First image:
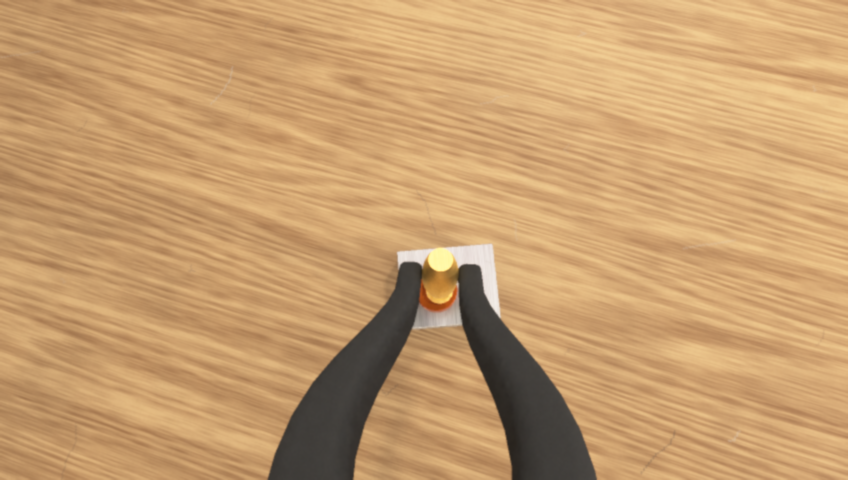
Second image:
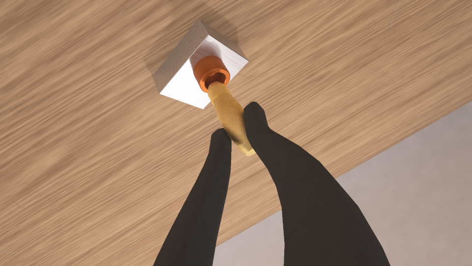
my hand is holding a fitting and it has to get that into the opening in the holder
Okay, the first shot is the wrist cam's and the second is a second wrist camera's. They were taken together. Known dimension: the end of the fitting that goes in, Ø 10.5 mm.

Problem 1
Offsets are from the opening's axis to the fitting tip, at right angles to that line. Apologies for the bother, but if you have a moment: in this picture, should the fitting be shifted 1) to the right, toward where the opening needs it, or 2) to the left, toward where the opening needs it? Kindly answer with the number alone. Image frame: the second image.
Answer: 1
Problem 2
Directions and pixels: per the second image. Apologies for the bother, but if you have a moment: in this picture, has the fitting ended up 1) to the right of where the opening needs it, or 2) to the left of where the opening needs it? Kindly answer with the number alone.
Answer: 2
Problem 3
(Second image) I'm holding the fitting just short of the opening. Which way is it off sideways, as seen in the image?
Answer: Left.
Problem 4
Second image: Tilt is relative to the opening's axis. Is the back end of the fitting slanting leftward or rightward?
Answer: It slants rightward.
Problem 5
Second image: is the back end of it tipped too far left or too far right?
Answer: right
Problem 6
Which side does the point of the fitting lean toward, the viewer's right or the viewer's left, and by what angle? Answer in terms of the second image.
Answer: The viewer's left, 2°
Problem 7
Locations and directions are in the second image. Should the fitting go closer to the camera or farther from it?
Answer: Farther
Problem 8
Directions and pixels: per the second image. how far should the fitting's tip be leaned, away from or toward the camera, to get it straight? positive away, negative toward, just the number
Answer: +8°
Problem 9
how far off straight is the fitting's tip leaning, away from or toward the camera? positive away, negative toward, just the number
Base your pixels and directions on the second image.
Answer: -8°
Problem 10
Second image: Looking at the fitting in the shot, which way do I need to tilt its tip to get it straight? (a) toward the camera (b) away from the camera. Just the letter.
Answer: b
